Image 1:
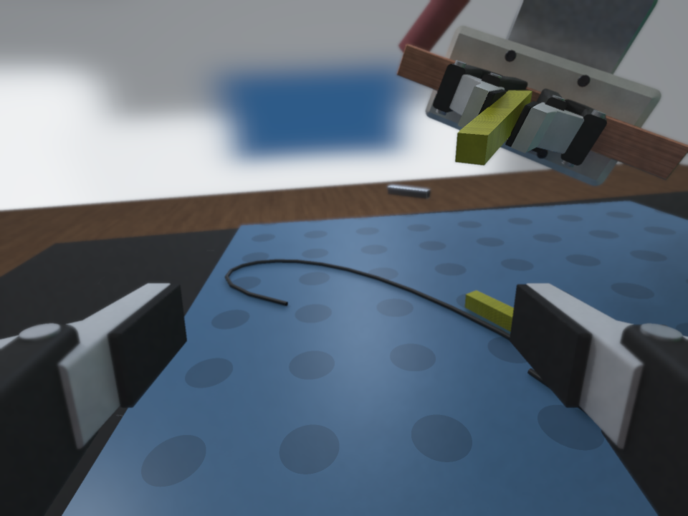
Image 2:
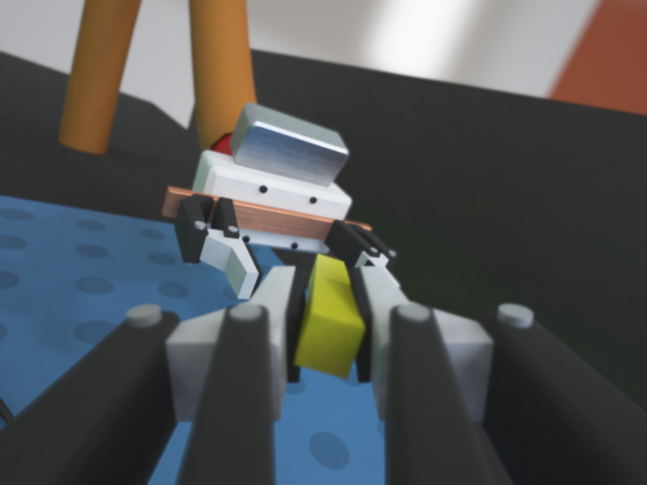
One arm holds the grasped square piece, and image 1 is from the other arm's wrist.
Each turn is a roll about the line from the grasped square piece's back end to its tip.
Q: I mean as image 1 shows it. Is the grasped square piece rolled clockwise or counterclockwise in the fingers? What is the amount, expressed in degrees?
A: Counterclockwise, 18°
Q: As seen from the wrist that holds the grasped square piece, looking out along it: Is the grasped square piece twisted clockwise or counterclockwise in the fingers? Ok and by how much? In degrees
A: Clockwise, 18°
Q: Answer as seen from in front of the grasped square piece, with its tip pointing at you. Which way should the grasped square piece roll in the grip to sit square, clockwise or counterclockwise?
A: Clockwise
